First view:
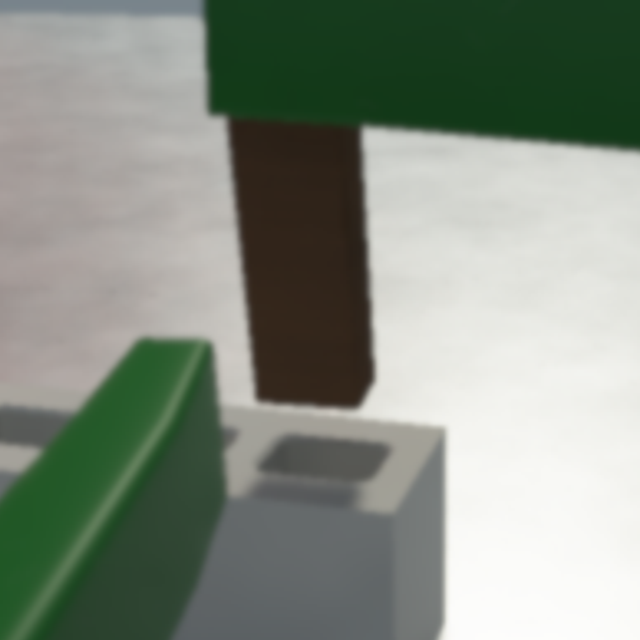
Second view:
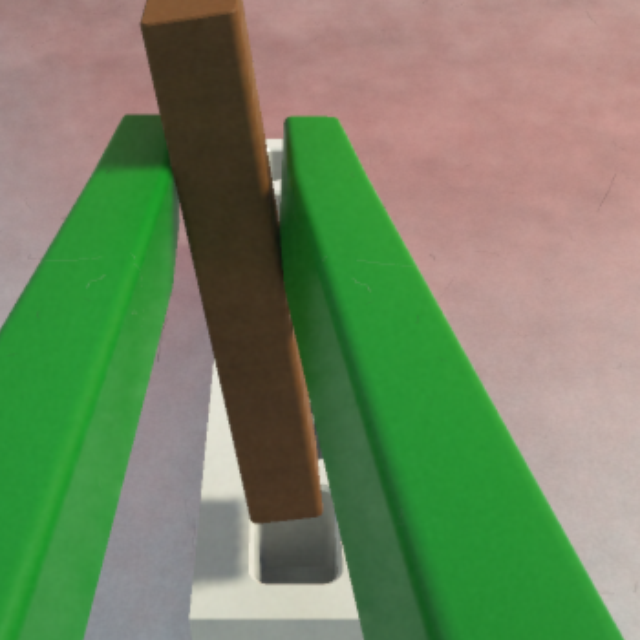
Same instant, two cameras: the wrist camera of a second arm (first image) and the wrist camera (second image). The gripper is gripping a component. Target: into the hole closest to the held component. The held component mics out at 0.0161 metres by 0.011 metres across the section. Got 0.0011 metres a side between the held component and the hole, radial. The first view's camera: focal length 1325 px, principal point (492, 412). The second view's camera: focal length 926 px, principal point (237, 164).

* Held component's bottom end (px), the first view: (316, 391)
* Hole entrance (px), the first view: (323, 457)
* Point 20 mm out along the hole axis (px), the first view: (318, 333)
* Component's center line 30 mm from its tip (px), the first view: (301, 198)
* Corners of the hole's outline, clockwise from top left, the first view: (282, 434), (392, 445), (368, 481), (251, 468)
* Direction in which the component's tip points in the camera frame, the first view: [0.01, 0.88, 0.48]
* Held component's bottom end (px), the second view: (284, 480)
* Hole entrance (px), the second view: (294, 531)
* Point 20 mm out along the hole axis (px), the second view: (290, 440)
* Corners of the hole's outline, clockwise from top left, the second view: (255, 487), (332, 486), (338, 580), (252, 580)
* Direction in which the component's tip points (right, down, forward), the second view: [0.16, 0.87, 0.46]
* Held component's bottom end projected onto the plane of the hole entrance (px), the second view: (287, 530)
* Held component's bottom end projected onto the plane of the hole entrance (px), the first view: (319, 460)
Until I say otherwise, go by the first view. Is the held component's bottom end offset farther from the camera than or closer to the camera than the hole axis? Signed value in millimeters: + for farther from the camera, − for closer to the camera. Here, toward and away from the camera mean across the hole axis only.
-1.1
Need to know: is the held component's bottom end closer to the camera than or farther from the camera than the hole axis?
Closer
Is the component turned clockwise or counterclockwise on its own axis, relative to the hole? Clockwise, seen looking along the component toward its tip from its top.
Counterclockwise
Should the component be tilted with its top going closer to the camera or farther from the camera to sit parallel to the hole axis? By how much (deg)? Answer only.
Farther, 5°
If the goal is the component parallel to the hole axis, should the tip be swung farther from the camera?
No
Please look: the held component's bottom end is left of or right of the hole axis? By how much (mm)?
Left, 0.6 mm
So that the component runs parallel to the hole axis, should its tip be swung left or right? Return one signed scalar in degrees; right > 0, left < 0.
-2
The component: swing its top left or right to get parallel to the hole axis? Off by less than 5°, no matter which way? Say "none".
none
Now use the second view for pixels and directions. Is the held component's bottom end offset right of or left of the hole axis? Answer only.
Left
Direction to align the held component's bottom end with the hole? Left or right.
Right
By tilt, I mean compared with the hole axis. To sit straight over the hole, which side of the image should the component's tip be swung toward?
Left
